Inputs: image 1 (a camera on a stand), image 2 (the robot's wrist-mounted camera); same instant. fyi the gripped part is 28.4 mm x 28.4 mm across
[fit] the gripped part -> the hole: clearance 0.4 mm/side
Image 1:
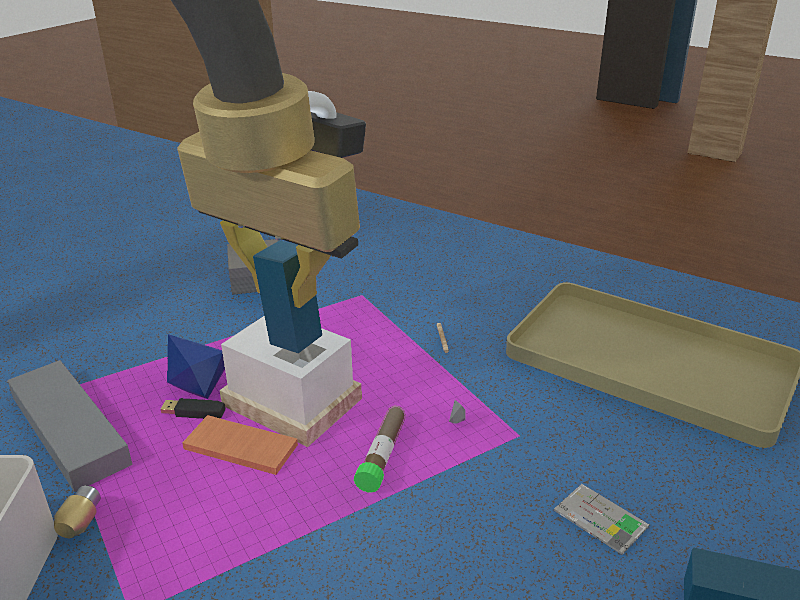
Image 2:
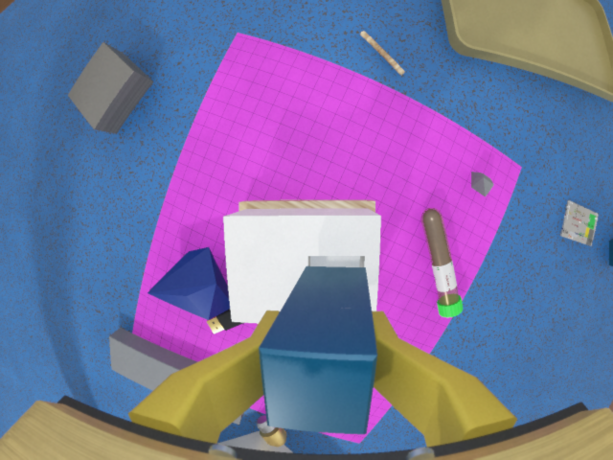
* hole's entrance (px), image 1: (299, 352)
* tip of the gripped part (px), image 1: (296, 340)
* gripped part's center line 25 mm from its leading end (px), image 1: (291, 312)
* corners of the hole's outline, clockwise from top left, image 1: (272, 355), (297, 337), (326, 349), (302, 368)
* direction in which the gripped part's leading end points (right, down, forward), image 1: [0.08, 0.88, 0.47]
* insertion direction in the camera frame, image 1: [0.00, 0.86, 0.52]
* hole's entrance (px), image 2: (336, 282)
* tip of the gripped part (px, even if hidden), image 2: (335, 294)
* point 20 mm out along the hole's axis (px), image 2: (337, 297)
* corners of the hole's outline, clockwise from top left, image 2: (308, 255), (364, 255), (362, 307), (308, 307)
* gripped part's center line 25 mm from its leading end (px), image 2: (331, 316)
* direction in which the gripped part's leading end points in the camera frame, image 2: [0.15, -0.15, 0.98]
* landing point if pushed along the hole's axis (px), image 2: (334, 286)
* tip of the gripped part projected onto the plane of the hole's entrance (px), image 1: (297, 353)
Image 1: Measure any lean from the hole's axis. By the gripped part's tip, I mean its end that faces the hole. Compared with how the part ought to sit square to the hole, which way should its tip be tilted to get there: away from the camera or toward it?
Away from the camera
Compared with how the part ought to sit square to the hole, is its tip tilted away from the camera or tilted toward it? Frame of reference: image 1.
Toward it
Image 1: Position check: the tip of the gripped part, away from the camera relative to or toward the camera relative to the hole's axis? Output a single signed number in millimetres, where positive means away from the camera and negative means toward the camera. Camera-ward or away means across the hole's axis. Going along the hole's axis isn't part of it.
-0.8
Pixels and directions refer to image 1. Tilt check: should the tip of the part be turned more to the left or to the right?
left
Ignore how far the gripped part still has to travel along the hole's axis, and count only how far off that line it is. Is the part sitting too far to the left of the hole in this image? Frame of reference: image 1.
Yes
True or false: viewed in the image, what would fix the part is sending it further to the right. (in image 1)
True
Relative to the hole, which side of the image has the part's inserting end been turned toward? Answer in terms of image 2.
Right
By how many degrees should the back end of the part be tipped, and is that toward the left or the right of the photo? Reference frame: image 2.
5.2°, toward the right.
